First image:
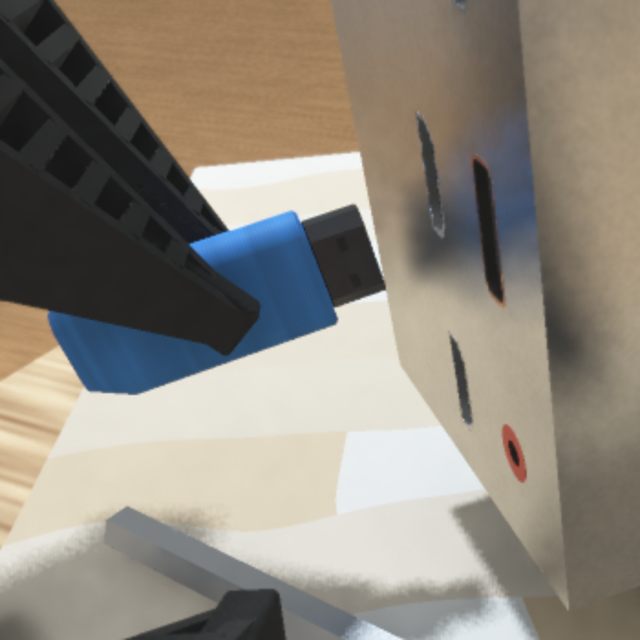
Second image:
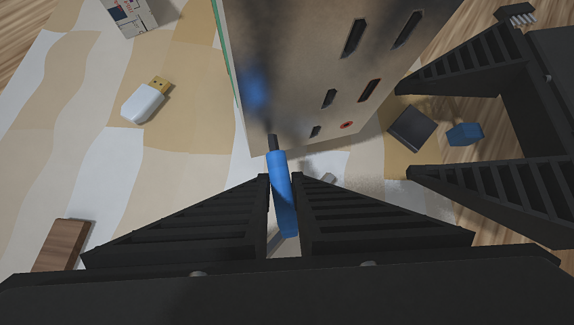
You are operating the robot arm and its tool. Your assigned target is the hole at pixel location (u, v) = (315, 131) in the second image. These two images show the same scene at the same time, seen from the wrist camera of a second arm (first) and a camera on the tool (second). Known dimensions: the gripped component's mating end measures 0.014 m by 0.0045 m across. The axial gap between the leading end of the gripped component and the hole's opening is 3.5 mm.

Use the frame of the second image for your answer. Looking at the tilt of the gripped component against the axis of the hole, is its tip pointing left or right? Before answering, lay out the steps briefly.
Tip at [272, 138]
30 mm back along its center line: [282, 196]
If it were straight, that would be at [288, 194]
The difference has a component of 7.4 px left
At about 2.09 px/mm, that's 7.4 / 2.09 = 3.5 mm
Its tail end leans asin(3.5 / 30) = 7° that way, so its tip points right
Answer: right
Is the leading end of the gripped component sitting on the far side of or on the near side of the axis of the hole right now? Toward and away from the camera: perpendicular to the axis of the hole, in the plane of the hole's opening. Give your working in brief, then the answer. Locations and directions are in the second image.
The second image: tip at [272, 138], hole at [315, 131]
The first image: tip at [372, 249], hole at [462, 385]
Let g be the gap along the axis, d the offset away from the second image's camera, and s the offset to the right in the second image
s ≈ -23.4 mm
In the second image it looks -5.1 mm out along the axis: 0.92 g + 0.4 d + 0.04 s = -5.1
In the first image it looks -24.4 mm across the axis (down is positive): 0.96 d + 0.29 s = -24.4
Solving: g = 3.5 mm, d = -18.3 mm
Answer: near side
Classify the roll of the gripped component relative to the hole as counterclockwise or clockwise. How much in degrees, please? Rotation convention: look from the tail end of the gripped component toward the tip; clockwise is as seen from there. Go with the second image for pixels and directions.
3° counterclockwise
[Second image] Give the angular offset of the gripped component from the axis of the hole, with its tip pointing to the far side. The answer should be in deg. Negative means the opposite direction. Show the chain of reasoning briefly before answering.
If it were straight, the gripped component would be seen about 64° from end-on
It's seen about 71° from end-on
Its tail end leans 71 - 64 = 7° to the far side, so its tip points to the near side
Answer: -7
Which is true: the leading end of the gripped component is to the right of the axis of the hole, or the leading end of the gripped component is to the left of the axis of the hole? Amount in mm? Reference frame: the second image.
23.4 mm left
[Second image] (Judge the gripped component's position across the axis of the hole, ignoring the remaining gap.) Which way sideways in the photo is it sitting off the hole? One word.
left
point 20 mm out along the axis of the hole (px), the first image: [330, 423]
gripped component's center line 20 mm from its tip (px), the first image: [250, 290]
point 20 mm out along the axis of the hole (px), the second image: [326, 162]
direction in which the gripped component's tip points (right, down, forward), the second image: [-0.19, -0.96, 0.20]
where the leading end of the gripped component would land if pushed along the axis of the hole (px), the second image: [270, 132]
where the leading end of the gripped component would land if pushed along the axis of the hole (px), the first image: [393, 244]
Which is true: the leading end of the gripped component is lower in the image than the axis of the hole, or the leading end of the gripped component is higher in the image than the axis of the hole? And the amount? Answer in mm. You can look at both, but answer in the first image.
23.0 mm higher
